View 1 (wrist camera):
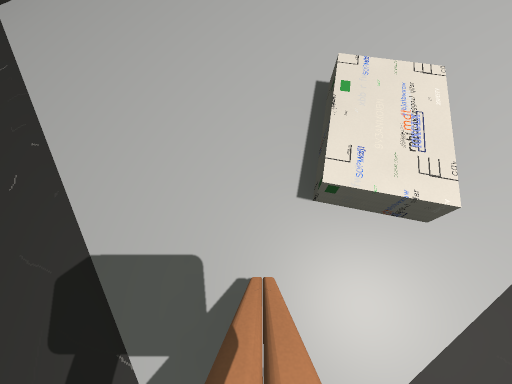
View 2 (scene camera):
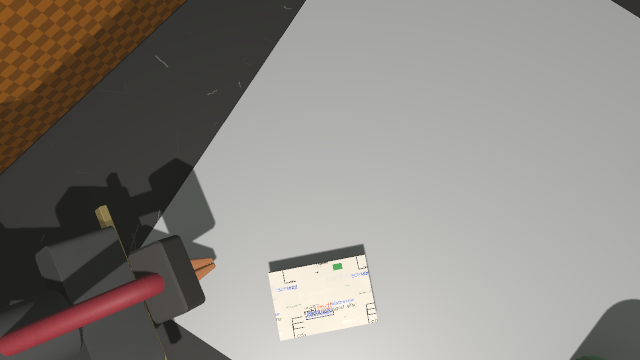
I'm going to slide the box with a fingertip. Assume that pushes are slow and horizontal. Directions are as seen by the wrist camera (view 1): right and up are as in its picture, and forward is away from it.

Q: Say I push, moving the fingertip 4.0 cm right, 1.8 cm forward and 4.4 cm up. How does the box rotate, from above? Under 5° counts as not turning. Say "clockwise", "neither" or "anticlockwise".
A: neither
